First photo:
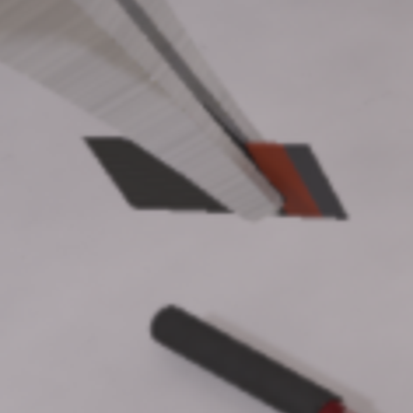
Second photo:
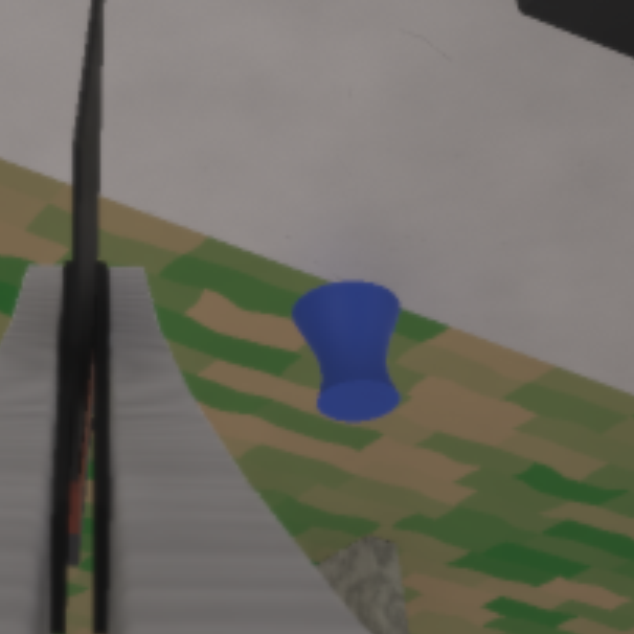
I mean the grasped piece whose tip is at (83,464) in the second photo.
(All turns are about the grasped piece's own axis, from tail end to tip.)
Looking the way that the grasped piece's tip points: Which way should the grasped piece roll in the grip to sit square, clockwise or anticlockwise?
Anticlockwise
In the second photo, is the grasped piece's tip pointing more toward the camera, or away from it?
Away
